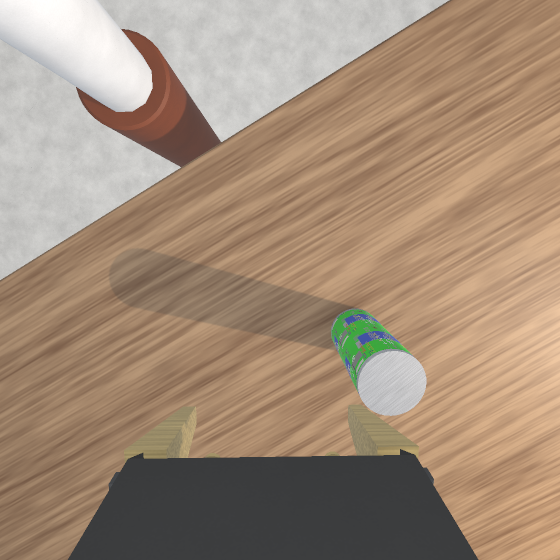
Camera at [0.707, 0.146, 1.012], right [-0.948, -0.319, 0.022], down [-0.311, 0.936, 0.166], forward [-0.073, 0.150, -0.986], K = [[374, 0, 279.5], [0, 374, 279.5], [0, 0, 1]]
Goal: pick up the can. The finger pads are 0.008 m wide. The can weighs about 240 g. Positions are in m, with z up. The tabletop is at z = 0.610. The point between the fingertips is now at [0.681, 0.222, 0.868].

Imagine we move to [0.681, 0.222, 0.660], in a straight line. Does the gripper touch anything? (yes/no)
no

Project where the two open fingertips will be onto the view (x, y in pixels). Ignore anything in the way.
[239, 302] and [304, 301]

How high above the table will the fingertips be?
0.050 m

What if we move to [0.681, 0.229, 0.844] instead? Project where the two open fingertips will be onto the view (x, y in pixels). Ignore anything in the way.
[202, 401] and [332, 399]

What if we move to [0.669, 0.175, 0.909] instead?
[254, 356] and [468, 354]
